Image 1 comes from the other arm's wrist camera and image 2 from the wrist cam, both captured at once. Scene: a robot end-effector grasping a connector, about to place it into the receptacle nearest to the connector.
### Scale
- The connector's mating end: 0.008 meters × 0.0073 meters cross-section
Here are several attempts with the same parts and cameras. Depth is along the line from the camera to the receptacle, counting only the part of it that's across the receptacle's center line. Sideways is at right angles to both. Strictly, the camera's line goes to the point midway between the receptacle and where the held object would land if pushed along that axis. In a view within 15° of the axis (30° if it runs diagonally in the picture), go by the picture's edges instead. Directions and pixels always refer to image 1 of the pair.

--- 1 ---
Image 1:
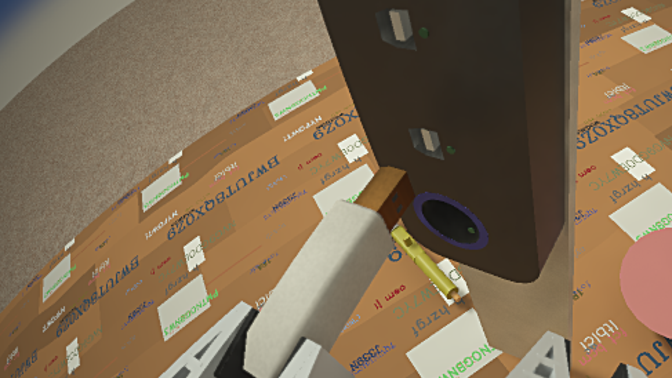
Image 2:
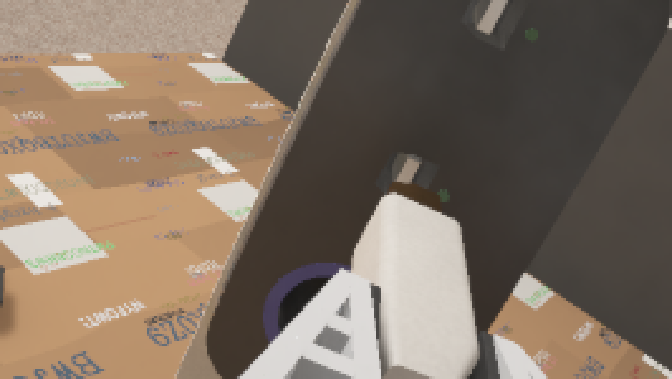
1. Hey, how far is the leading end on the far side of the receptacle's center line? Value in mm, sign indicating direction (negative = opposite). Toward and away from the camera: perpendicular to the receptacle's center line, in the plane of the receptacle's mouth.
0.0
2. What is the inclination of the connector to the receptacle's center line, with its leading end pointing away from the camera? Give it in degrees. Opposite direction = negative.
0
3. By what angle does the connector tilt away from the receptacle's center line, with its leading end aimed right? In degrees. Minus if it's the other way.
0
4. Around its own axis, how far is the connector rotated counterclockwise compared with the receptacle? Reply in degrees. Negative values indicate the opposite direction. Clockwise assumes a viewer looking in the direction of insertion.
0

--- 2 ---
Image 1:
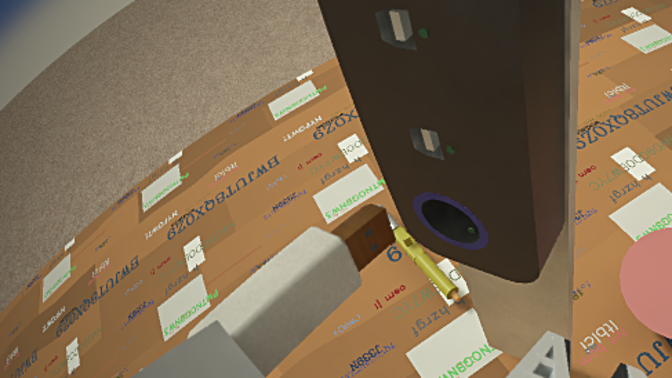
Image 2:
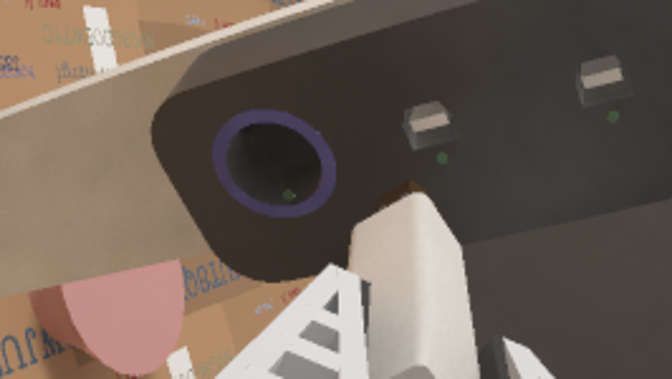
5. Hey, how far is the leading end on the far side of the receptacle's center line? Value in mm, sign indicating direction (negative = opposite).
0.3
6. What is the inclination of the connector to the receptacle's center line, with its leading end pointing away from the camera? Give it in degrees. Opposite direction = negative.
4
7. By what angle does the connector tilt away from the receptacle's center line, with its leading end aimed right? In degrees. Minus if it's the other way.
15
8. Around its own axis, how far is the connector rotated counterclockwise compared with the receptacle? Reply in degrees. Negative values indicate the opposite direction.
11

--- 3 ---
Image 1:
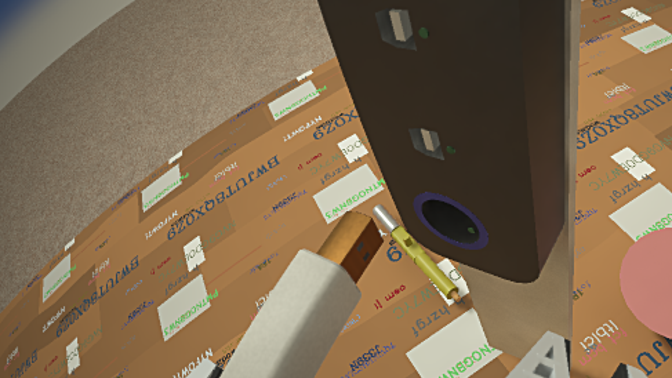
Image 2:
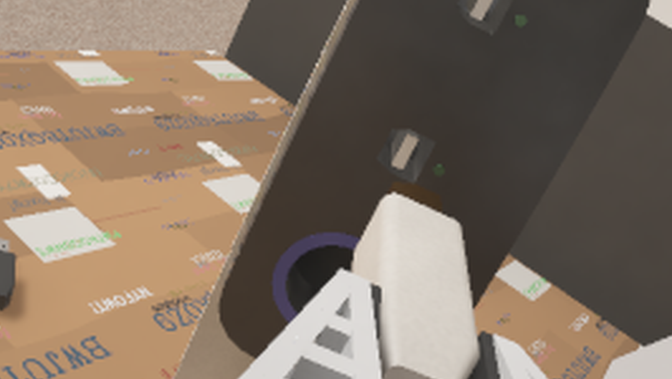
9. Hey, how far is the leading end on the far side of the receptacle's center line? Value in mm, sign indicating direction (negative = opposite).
-0.2
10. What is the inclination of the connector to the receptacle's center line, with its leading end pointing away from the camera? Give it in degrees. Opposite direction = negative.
0
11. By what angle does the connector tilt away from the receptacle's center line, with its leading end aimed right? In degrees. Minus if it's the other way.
0
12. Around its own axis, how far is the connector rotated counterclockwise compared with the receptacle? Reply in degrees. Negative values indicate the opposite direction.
0

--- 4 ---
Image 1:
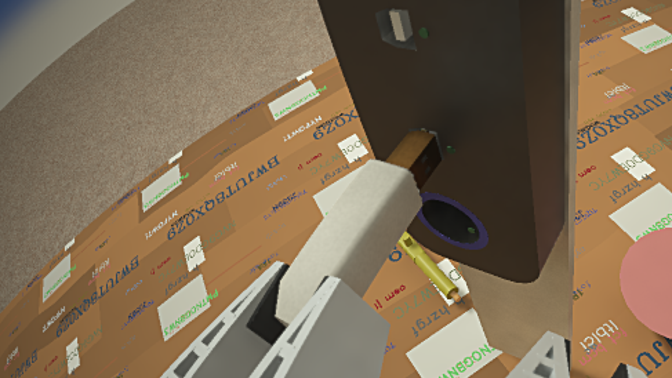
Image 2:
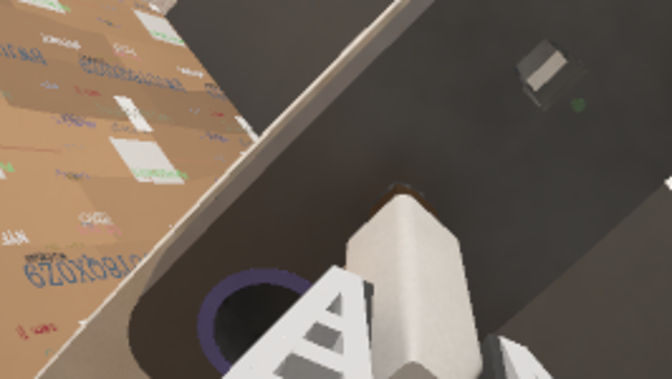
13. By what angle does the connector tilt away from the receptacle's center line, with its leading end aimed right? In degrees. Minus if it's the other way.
0
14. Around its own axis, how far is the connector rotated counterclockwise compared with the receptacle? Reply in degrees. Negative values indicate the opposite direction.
0

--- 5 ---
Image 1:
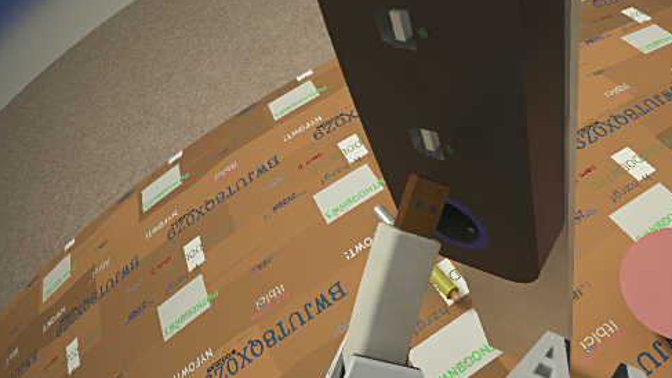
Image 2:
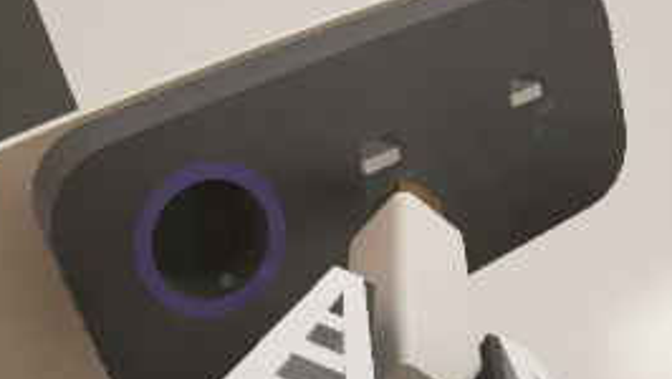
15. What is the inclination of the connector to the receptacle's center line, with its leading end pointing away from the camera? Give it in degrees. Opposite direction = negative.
-27
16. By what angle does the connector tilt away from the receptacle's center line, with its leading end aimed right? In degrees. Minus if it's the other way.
-17
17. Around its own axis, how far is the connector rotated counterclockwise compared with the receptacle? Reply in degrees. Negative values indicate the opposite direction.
36

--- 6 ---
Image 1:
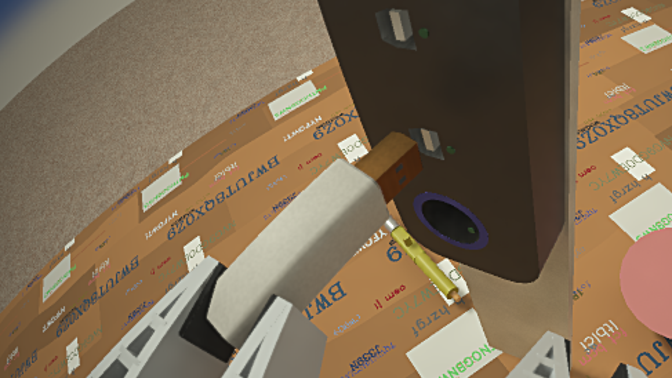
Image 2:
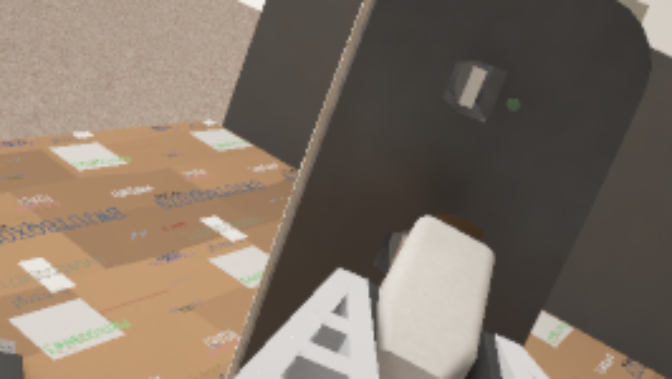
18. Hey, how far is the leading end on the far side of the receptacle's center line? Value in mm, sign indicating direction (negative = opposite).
-9.4
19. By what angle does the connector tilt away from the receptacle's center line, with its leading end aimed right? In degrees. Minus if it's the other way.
9
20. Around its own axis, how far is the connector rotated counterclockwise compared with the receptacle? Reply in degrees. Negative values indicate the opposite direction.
-6
